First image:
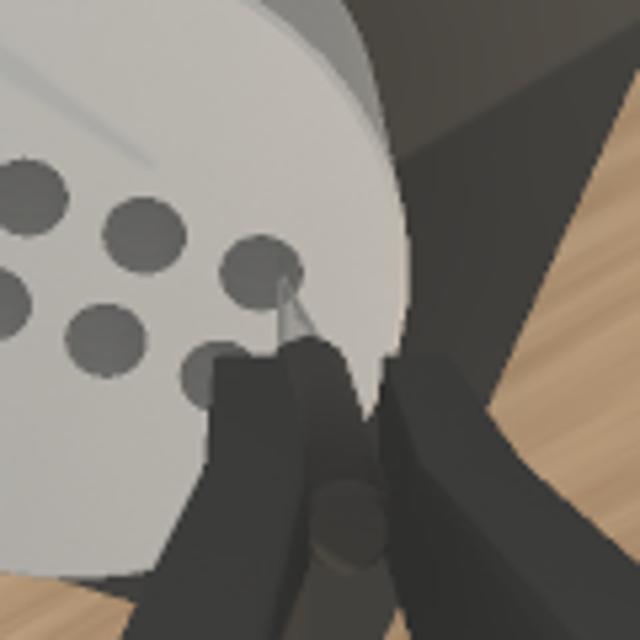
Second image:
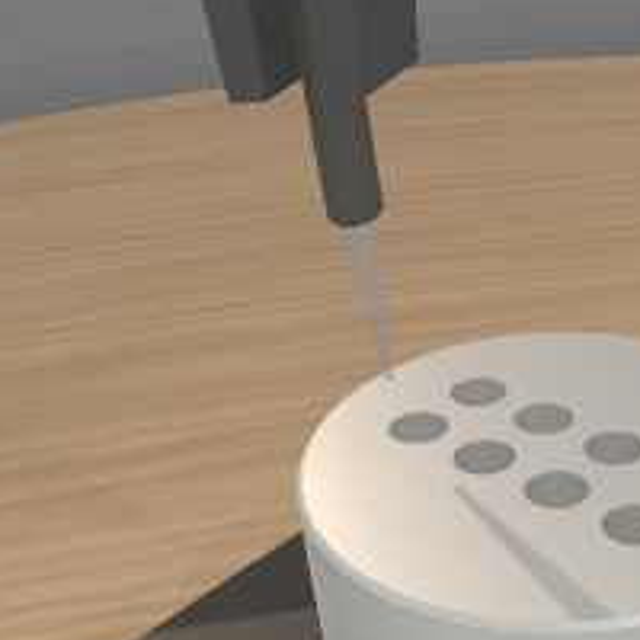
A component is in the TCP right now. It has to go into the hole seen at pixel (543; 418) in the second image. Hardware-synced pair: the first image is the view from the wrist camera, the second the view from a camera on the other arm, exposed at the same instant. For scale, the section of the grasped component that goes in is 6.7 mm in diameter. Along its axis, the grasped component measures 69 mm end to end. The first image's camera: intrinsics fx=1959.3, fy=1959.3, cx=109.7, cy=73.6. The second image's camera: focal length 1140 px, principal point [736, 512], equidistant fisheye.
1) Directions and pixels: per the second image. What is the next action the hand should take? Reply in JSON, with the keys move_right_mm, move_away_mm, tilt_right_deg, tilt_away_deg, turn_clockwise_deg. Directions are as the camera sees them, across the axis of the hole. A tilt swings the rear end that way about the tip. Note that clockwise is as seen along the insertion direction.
{"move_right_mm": 27.0, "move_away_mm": 3.3, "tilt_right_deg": 6, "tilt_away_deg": 4, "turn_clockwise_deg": 0}
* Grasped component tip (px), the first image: [282, 280]
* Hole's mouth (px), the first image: [105, 340]
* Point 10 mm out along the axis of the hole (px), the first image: [101, 376]
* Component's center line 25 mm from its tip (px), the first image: [301, 353]
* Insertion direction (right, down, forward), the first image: [0.06, -0.33, 0.94]
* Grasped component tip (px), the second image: [389, 379]
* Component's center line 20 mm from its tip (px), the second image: [368, 277]
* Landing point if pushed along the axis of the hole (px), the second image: [395, 438]
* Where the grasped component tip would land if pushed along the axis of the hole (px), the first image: [279, 241]

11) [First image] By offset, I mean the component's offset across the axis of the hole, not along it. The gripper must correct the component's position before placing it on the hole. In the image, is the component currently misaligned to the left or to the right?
To the right
